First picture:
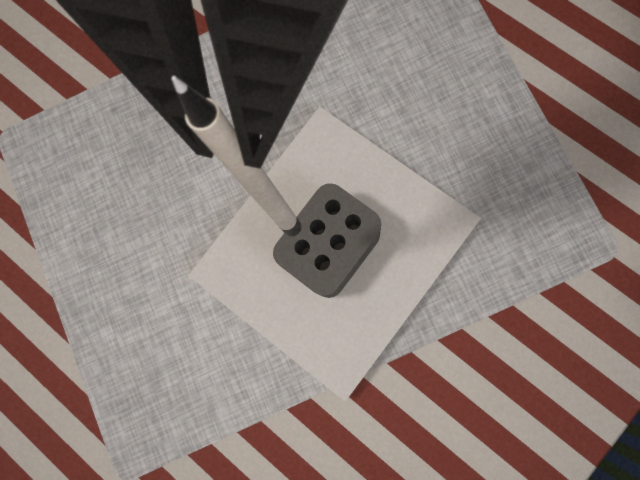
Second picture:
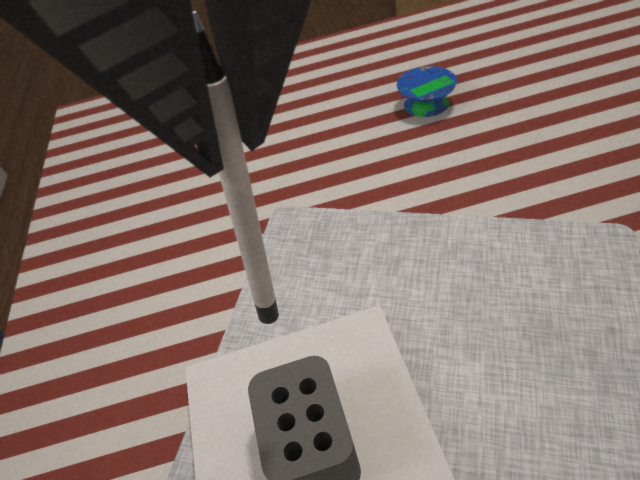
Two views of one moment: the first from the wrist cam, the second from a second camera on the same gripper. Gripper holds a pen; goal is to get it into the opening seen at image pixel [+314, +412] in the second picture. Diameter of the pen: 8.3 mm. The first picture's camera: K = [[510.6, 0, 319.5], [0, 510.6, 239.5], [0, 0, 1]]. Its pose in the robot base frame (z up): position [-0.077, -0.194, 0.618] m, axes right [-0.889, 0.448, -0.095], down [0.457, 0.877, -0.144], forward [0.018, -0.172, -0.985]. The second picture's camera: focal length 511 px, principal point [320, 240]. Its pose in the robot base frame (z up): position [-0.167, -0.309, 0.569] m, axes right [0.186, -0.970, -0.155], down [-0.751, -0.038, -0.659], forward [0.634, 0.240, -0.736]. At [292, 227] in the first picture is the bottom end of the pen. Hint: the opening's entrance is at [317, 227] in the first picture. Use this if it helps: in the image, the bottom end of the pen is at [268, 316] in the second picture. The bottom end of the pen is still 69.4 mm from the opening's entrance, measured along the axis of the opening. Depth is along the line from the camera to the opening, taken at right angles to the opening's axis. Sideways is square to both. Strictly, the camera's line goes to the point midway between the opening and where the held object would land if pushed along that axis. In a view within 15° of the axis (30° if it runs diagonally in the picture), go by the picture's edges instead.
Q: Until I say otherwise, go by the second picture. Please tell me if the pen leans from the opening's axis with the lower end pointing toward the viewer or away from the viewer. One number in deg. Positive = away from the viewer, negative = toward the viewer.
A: 3
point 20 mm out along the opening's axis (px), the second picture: [307, 394]
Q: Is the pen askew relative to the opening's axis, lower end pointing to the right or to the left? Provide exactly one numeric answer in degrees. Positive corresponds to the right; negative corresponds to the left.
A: -5
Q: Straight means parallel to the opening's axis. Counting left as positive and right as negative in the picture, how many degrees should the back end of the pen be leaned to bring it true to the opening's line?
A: 5°
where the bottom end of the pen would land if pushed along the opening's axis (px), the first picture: [310, 248]
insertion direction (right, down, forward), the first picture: [0.09, 0.14, 0.98]
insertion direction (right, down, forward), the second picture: [0.16, 0.66, 0.74]
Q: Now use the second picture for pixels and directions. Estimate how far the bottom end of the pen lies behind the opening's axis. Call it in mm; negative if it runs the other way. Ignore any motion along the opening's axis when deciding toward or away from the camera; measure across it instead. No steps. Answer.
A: 12.4
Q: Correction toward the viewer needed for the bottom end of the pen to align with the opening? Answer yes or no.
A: yes
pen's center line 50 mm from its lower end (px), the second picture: [248, 232]
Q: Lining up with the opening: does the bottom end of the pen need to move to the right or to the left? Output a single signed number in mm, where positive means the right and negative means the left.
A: 2.8
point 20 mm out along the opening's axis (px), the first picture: [313, 220]
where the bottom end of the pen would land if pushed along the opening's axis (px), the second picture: [300, 393]
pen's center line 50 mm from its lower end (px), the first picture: [263, 190]
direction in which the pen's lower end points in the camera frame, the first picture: [0.15, 0.23, 0.96]
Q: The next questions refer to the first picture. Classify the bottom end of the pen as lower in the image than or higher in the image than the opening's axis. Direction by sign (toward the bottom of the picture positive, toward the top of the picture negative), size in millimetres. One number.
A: 12.1
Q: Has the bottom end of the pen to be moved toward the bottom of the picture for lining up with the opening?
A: no
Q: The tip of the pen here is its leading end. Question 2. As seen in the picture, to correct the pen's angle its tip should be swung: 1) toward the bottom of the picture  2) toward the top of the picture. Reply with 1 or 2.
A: 2
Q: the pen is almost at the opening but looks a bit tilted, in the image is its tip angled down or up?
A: its tip is angled down.
